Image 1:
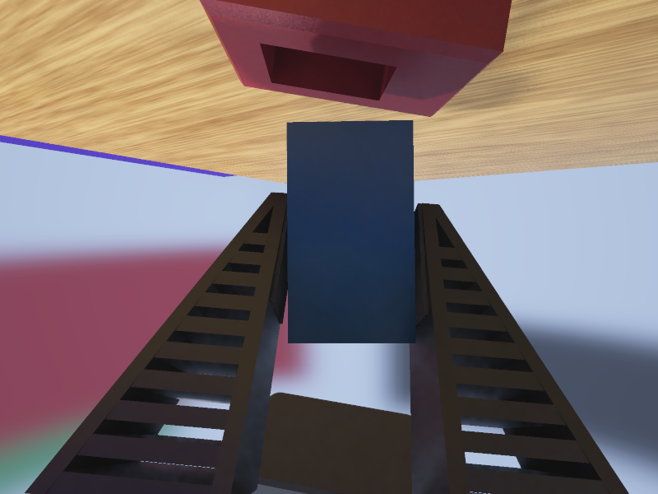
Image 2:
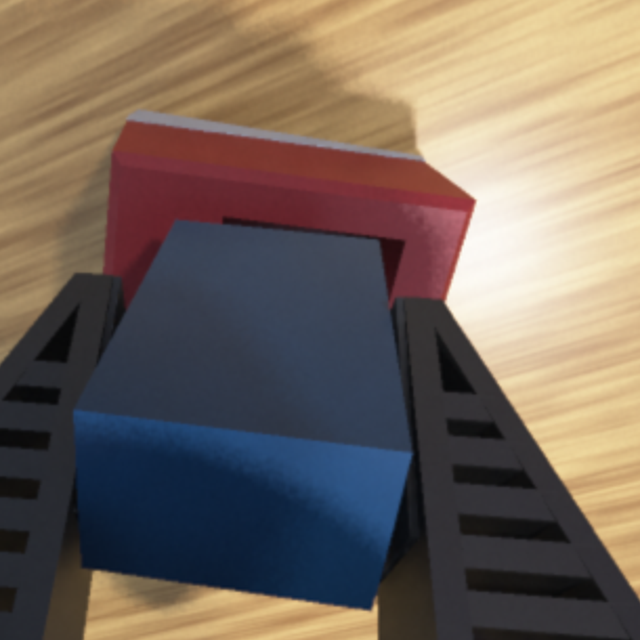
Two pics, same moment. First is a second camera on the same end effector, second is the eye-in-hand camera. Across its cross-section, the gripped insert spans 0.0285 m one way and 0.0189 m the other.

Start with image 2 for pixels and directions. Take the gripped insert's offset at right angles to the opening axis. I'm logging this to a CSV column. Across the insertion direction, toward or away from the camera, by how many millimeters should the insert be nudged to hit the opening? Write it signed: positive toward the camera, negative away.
-6.0
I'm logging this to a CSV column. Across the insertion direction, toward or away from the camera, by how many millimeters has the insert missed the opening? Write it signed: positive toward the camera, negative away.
6.0
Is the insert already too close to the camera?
Yes
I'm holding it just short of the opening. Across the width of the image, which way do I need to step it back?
To the right.
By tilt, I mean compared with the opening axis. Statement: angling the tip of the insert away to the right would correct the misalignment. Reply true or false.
false
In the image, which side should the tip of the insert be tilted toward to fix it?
Left
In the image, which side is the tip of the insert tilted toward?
Right
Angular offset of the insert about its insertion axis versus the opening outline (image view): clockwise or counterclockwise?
counterclockwise
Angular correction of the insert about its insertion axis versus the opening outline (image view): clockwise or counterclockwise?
clockwise
